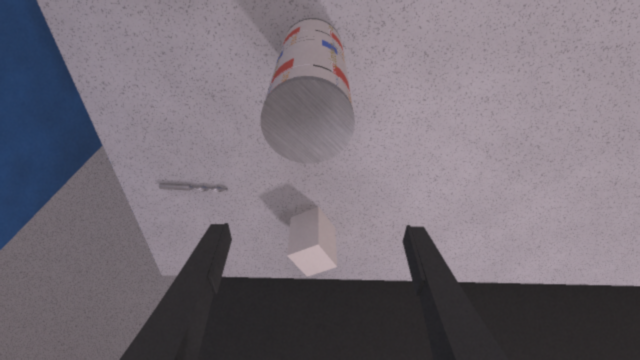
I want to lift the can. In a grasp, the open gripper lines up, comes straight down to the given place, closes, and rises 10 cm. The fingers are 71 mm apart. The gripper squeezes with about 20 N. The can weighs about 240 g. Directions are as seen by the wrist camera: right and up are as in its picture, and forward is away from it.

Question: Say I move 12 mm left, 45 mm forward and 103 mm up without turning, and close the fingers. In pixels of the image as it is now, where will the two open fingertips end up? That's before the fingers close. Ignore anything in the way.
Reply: [230, 30] and [360, 32]

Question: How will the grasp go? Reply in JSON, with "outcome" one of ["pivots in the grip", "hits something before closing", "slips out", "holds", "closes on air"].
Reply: {"outcome": "closes on air"}

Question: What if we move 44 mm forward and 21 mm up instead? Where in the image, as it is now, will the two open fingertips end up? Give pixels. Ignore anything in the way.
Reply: [252, 179] and [383, 181]

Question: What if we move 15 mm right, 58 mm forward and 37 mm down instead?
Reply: [283, 279] and [404, 280]
